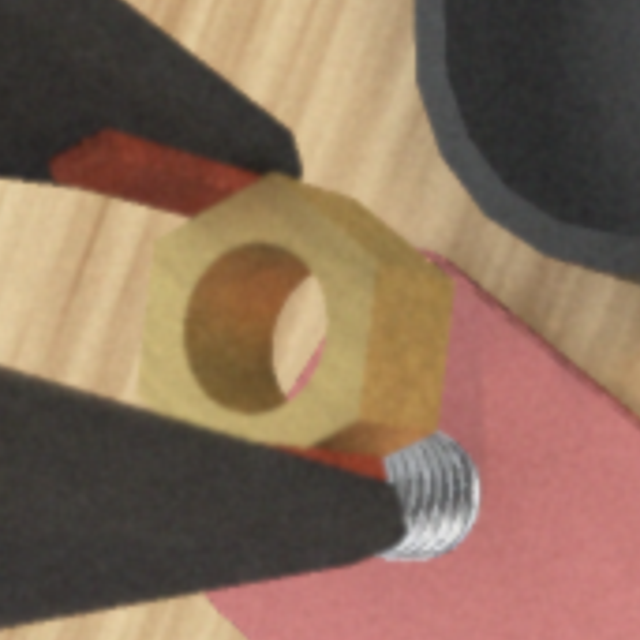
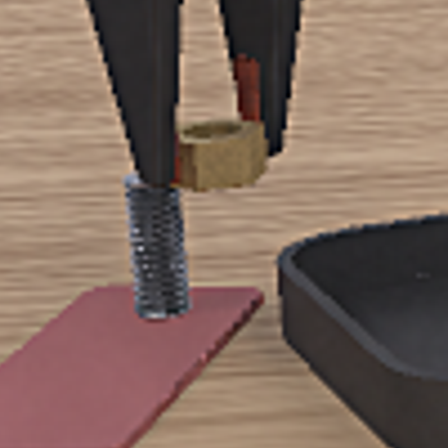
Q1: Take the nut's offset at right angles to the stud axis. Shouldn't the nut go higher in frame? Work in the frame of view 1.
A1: No
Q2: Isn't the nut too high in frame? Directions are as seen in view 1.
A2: Yes
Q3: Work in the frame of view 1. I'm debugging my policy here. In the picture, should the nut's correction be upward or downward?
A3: Downward
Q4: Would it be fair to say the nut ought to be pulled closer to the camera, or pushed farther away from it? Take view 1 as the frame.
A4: pushed
